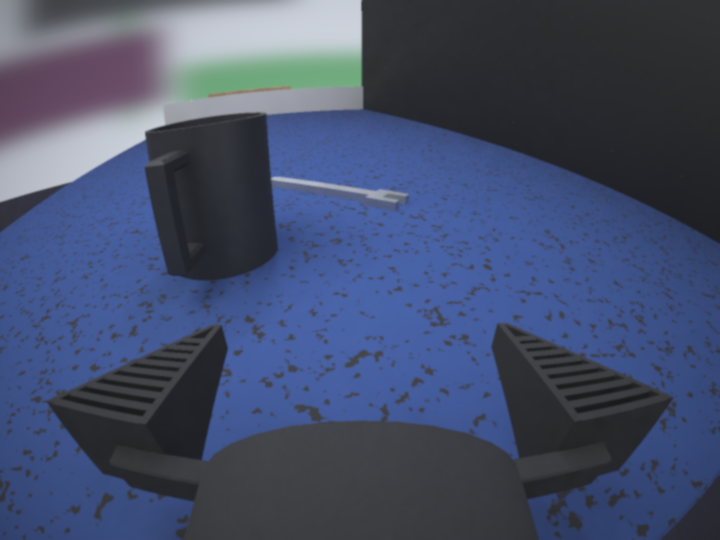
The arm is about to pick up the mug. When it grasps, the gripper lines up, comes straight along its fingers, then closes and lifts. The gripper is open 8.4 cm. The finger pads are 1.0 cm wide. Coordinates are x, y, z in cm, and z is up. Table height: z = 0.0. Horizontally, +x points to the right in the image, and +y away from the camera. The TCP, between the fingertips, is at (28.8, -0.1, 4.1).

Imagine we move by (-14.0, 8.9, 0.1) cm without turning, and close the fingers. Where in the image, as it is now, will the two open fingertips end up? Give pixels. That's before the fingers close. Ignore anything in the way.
(77, 235) and (183, 228)

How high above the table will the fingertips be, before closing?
4.1 cm

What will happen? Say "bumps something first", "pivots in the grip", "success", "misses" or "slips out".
bumps something first

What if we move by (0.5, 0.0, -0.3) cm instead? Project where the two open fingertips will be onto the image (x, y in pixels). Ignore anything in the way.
(240, 343) and (505, 340)

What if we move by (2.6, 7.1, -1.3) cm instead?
(325, 264) and (493, 264)

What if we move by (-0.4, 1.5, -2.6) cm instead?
(240, 363) and (458, 363)

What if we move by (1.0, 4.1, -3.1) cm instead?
(288, 334) and (474, 331)

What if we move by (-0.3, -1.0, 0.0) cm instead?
(206, 358) and (495, 357)

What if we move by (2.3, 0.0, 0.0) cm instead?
(297, 339) and (557, 331)

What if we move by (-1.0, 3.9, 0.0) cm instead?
(230, 275) and (439, 273)
